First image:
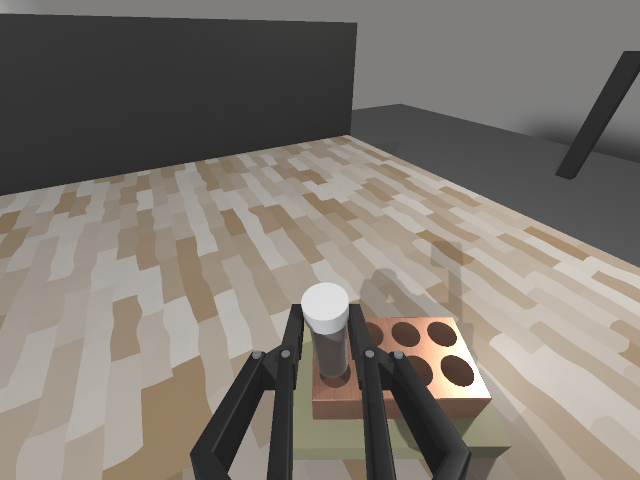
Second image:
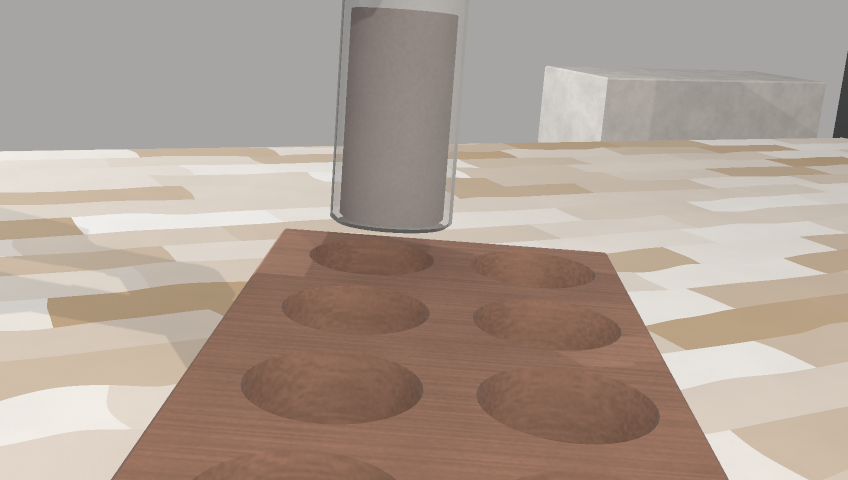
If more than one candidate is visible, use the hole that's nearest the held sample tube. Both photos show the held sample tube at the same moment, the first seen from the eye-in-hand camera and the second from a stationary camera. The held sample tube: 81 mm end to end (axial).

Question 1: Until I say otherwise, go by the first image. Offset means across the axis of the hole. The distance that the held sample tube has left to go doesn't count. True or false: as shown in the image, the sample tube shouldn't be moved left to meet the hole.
True
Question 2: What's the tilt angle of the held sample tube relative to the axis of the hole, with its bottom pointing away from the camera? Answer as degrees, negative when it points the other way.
0.5
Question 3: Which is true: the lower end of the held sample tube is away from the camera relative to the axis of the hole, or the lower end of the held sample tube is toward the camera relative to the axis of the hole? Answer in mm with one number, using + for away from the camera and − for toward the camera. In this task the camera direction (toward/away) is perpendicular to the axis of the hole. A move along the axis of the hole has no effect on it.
3.3
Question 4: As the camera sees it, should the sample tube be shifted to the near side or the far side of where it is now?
the near side
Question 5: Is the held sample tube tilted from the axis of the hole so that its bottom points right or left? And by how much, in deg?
right, 4.9 degrees
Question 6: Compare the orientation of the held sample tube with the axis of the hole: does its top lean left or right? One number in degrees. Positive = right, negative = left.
-4.9
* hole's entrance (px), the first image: (334, 371)
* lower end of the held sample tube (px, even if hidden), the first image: (332, 362)
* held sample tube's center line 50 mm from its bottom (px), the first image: (328, 327)
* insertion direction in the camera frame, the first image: [0.00, 0.80, 0.59]
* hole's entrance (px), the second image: (371, 256)
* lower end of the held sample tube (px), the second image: (390, 223)
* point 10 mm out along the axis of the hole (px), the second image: (374, 211)
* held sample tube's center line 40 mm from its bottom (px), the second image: (403, 36)
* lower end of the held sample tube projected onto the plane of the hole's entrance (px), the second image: (388, 254)
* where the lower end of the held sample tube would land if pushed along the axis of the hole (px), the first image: (332, 367)
